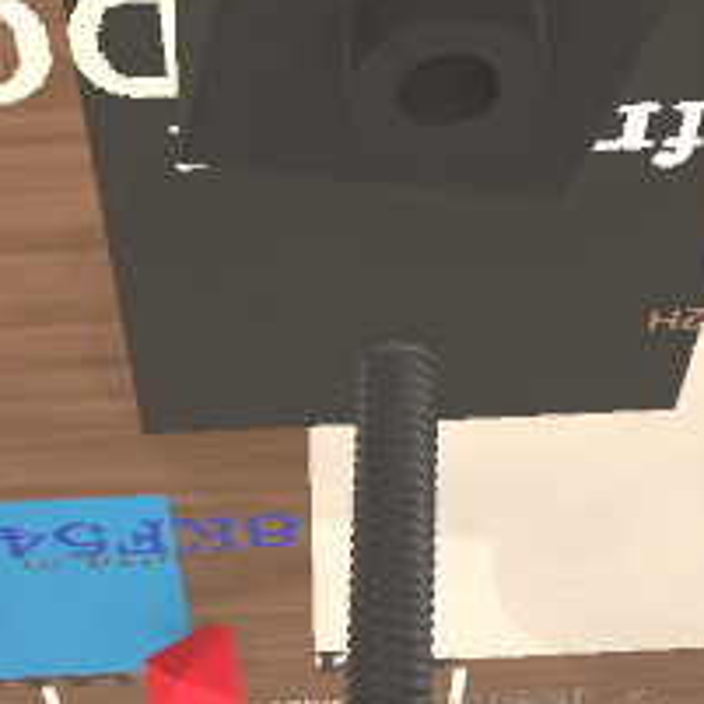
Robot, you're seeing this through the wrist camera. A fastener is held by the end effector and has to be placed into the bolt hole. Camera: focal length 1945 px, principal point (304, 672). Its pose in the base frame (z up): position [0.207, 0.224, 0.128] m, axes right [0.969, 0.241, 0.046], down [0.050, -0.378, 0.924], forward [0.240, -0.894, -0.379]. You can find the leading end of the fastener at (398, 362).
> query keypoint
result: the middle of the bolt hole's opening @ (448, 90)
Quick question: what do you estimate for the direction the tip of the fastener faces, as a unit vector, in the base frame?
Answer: [0.09, 0.00, -1.00]
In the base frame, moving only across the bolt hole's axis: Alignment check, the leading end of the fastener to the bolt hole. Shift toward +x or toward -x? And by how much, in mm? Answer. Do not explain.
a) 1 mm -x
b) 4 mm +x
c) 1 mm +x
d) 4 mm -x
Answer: c
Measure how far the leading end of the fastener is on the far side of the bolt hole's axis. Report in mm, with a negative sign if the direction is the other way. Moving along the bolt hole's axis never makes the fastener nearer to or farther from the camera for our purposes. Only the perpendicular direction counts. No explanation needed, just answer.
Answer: 10
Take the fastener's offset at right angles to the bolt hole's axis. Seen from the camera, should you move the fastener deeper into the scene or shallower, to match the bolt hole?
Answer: Shallower
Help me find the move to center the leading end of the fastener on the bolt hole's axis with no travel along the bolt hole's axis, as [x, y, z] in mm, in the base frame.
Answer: [1.4, 11.2, 0.0]
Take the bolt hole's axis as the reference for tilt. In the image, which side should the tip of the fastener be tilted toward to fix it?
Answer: Left
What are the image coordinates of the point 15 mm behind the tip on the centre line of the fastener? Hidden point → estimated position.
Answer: (393, 547)
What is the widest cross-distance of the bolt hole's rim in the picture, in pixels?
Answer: 108 px
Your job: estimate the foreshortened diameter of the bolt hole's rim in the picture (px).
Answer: 70 px
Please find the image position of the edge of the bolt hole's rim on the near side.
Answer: (446, 55)
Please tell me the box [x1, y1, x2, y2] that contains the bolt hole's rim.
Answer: [394, 54, 502, 125]
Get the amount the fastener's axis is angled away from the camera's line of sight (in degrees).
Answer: 57 degrees
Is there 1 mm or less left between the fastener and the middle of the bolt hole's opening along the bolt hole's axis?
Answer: no
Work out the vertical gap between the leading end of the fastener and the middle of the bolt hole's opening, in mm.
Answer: 15 mm
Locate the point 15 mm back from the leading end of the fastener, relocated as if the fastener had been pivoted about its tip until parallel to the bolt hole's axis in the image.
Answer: (412, 549)
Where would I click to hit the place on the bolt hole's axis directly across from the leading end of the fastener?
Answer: (465, 277)
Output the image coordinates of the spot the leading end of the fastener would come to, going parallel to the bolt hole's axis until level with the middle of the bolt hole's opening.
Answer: (385, 184)
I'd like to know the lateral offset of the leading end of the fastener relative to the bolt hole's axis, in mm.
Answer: 11 mm
